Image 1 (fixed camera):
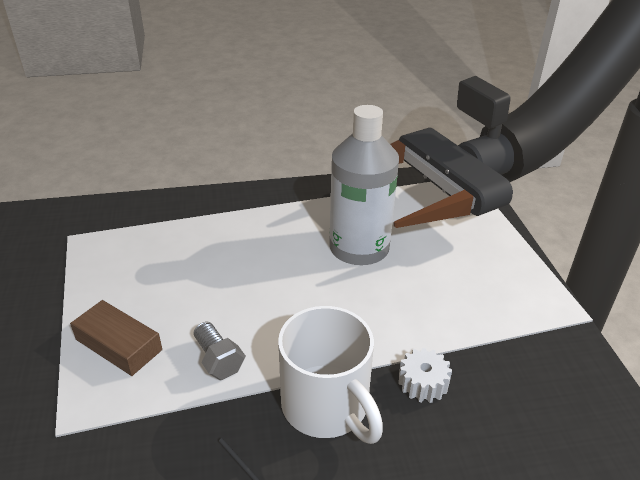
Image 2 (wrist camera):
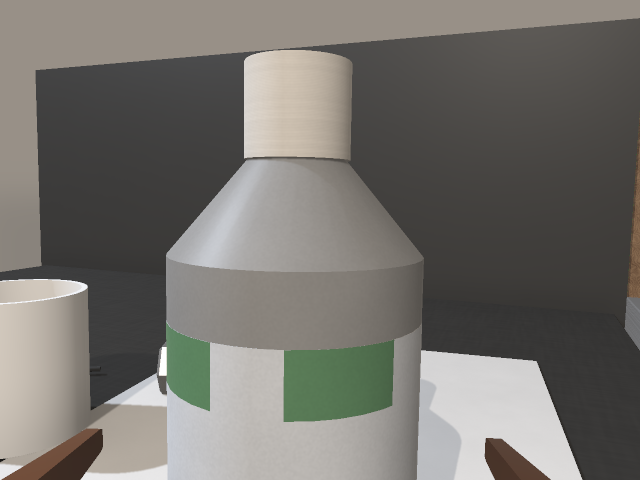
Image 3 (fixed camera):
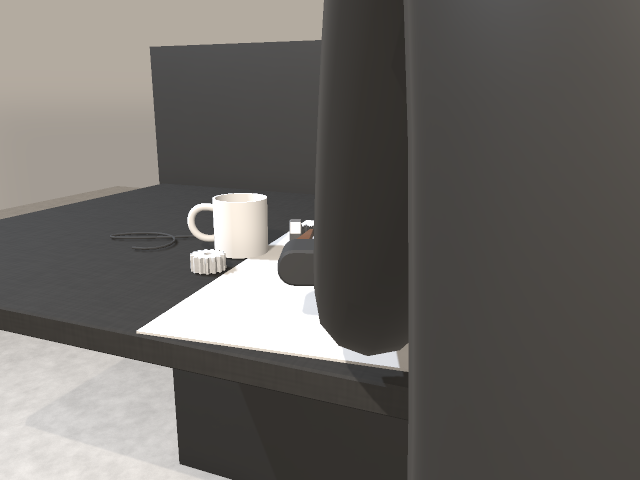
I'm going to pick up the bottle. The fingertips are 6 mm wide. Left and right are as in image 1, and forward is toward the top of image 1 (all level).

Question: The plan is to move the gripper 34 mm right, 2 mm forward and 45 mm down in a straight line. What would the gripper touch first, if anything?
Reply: The table
